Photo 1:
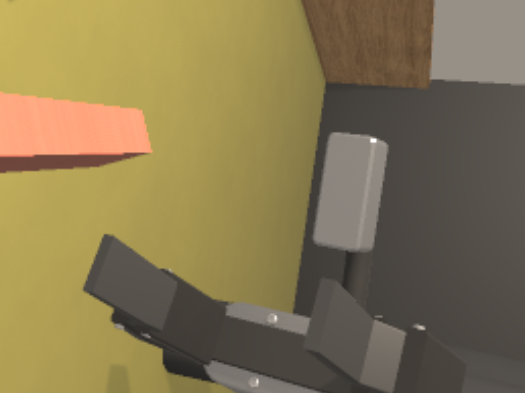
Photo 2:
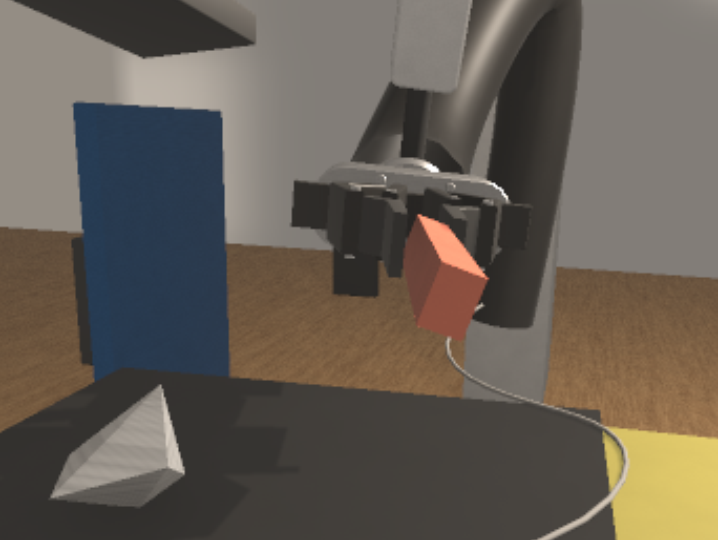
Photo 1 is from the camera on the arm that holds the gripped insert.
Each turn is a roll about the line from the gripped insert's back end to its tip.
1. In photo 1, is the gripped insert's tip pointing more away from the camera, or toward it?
away

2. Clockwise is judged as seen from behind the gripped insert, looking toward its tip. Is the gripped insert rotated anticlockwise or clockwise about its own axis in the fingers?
anticlockwise

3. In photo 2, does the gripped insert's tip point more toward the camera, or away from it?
toward
